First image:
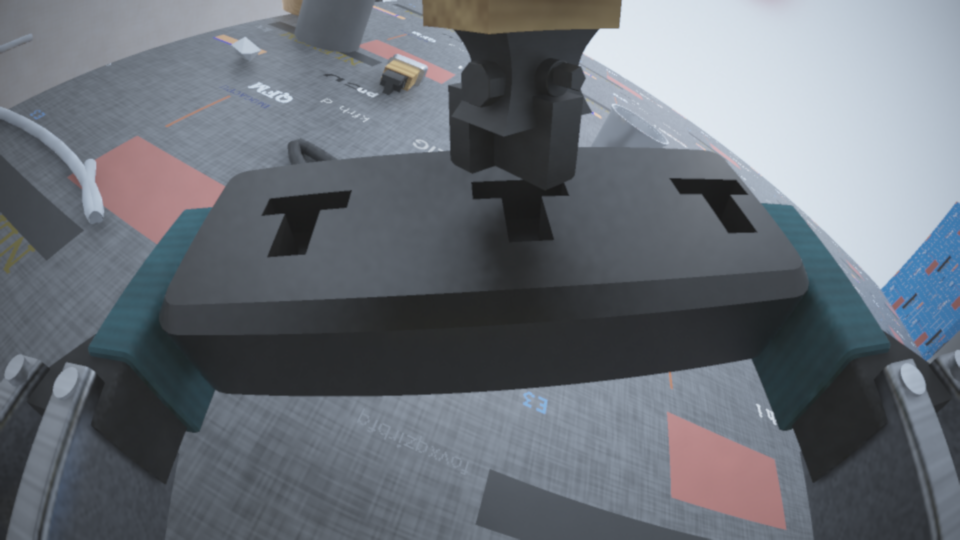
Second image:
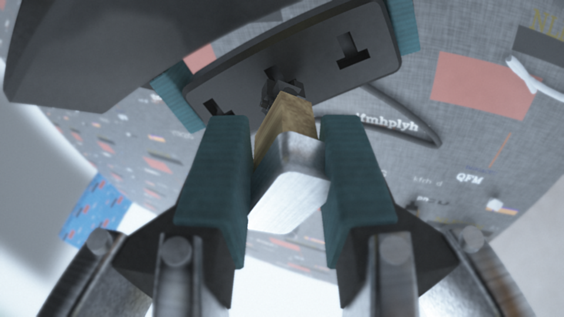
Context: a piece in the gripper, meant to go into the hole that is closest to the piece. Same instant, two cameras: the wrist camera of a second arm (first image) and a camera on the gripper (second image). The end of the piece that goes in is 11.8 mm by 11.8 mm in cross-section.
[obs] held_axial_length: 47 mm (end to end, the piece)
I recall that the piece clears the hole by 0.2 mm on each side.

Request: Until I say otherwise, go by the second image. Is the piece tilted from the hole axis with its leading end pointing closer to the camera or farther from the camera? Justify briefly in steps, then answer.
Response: If it were straight, the piece would be seen about 27° from end-on
It's seen about 34° from end-on
Its back end leans 34 - 27 = 7° farther from the camera, so its leading end points closer to the camera
So: Closer
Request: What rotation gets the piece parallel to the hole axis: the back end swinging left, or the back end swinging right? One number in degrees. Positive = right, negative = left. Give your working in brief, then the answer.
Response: Leading end at [280, 89]
30 mm back along its center line: [283, 153]
If it were straight, that would be at [278, 142]
The difference has a component of 5.0 px right
At about 3.87 px/mm, that's 5.0 / 3.87 = 1.3 mm
Its back end leans asin(1.3 / 30) = 2° that way, so its leading end points left
So: -2
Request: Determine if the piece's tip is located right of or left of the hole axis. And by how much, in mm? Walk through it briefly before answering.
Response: Leading end at [280, 89], hole at [277, 80]
Gap along the axis ≈ 5.0 mm
Pushed straight in, it lands at [280, 83]
Its miss has a component of 2.4 px right
Scale that way ≈ 2.75 px/mm
Offset = 2.4 / 2.75 = 0.9 mm
So: Right, 0.9 mm
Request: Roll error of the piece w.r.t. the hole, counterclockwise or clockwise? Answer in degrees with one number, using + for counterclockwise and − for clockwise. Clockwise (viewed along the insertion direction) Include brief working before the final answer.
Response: Across its leading end, its midline runs from [265, 83] to [294, 94]
Matched to the hole, that would run from [272, 77] to [287, 100]
So it's rolled about 36° counterclockwise
So: 36
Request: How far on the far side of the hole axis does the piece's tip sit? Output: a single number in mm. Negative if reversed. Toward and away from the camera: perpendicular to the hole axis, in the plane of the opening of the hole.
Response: 0.9
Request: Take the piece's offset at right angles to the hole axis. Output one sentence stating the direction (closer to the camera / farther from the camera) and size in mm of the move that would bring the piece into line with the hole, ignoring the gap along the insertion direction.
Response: Move it 0.9 mm closer to the camera.
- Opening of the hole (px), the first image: [524, 207]
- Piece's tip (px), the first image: [522, 167]
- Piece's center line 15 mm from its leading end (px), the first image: [527, 38]
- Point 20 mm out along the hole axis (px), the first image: [532, 45]
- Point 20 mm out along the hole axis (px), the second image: [276, 108]
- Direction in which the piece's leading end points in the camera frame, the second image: [-0.03, -0.76, 0.65]
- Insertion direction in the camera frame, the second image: [0.01, -0.67, 0.74]
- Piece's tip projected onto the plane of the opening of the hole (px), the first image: [520, 201]
